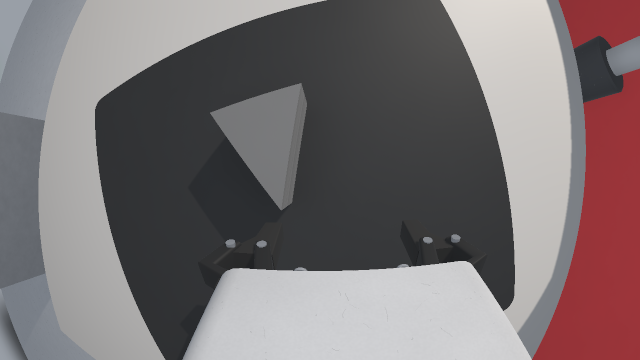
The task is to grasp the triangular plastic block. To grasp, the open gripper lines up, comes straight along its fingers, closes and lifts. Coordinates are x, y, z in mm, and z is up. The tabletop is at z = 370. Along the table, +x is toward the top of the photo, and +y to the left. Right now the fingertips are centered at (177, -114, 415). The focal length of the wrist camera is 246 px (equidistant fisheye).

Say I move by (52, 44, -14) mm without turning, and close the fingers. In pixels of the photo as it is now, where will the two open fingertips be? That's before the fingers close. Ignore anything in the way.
(219, 141) and (321, 136)

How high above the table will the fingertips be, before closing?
31 mm

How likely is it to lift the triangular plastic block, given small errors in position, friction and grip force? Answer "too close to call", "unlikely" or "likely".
likely
